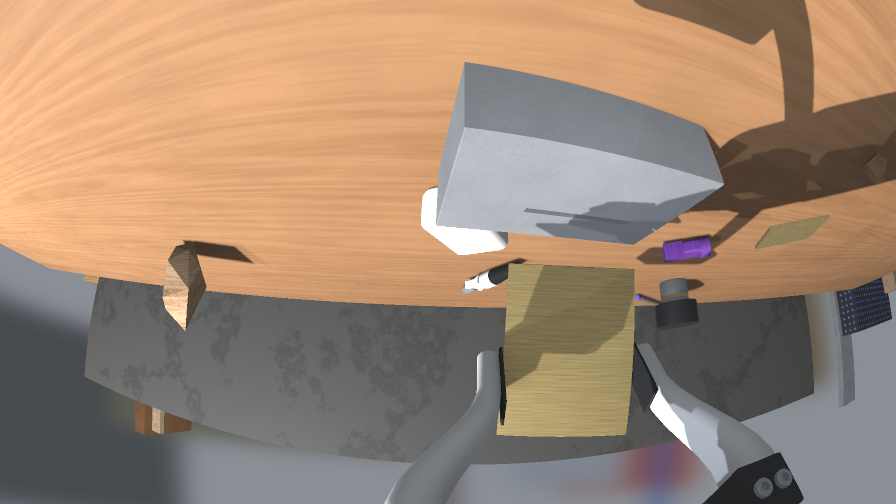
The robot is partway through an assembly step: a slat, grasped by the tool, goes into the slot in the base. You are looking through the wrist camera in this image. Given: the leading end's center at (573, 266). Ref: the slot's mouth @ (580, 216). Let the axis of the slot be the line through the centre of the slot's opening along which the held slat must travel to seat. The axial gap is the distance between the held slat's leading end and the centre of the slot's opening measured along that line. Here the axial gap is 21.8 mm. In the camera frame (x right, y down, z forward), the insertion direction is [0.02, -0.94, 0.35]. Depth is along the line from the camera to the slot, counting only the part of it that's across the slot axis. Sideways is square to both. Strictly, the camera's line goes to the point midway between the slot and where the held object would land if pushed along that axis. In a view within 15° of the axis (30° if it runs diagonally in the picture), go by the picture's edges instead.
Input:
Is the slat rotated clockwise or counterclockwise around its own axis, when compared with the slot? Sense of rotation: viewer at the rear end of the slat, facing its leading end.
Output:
Counterclockwise
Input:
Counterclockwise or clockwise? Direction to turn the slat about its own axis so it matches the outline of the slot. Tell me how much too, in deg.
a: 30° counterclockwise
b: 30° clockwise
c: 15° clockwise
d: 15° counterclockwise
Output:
c
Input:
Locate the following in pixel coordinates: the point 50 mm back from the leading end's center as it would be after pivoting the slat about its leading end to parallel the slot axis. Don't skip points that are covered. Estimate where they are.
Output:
(579, 407)
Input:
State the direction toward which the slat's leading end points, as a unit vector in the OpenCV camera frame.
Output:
[0.08, -0.97, 0.24]
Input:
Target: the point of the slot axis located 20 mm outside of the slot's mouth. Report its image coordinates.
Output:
(586, 264)
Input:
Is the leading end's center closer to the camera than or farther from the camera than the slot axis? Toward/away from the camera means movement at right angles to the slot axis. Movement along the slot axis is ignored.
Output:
Closer
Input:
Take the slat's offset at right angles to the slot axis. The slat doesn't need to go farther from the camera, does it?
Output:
Yes, it does.
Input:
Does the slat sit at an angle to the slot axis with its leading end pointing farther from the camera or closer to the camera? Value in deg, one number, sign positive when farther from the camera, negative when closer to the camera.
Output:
-5
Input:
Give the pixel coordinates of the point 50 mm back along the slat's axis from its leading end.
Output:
(566, 405)
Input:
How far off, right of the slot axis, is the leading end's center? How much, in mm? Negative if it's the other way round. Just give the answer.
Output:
-5.0
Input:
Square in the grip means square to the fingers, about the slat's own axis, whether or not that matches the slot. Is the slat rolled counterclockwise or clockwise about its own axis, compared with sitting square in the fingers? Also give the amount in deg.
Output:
Counterclockwise, 3°
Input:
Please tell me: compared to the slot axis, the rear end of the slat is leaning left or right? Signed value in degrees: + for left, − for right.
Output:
6
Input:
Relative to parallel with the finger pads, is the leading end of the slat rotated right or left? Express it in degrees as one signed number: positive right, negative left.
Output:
4
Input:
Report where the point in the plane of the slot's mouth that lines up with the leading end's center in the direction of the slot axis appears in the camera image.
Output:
(567, 212)
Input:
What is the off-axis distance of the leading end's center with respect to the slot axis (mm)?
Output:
7.1 mm
